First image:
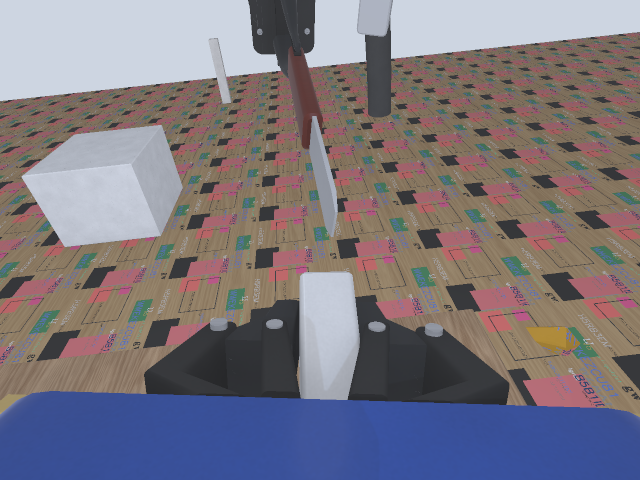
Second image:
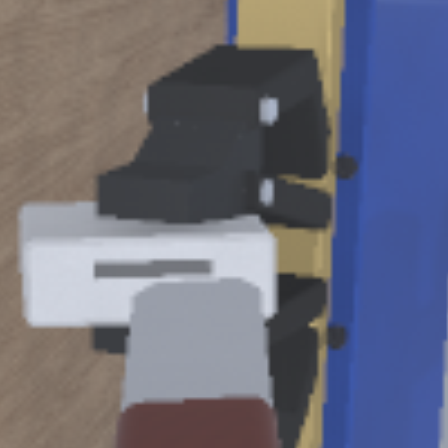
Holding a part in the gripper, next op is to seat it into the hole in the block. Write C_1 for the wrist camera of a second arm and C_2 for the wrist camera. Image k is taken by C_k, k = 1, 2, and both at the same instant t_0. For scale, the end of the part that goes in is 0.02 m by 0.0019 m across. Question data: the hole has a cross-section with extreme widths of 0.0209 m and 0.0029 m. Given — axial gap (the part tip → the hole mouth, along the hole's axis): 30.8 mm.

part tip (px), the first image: [334, 224]
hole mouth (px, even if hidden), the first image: [328, 303]
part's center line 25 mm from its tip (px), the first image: [324, 183]
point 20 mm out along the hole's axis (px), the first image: [325, 254]
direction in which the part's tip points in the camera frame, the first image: [0.14, 0.73, -0.67]
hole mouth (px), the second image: [153, 268]
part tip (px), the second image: [197, 283]
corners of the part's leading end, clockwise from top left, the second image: [155, 282], [238, 277], [239, 283], [155, 288]
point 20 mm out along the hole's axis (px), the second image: [164, 292]
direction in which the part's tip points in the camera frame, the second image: [0.00, -0.37, 0.93]
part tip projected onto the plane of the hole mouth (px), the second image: [178, 247]
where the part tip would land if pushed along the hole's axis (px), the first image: [340, 297]
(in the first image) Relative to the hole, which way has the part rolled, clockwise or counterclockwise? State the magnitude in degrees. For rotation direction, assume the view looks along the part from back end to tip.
3° counterclockwise
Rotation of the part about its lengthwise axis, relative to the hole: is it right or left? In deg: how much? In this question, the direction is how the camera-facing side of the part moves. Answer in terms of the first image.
3° right
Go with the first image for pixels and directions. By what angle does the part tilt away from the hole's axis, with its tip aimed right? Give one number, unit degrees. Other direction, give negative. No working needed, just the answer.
6
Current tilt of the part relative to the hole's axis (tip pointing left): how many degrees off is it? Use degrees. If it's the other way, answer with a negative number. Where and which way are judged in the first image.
-6
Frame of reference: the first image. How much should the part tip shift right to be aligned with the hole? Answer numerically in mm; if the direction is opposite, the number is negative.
-4.2
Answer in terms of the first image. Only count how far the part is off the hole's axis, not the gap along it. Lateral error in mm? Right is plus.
4.2 mm
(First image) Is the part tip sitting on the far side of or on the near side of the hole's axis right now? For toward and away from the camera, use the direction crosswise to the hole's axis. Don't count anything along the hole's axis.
near side
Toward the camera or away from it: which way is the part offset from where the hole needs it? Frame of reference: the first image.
Toward
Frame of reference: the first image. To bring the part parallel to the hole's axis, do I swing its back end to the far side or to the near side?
near side
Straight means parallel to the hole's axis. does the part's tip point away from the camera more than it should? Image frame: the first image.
no
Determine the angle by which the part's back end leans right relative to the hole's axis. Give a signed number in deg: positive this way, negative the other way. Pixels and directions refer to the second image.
-6
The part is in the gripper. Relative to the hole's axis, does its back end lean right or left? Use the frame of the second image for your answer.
left
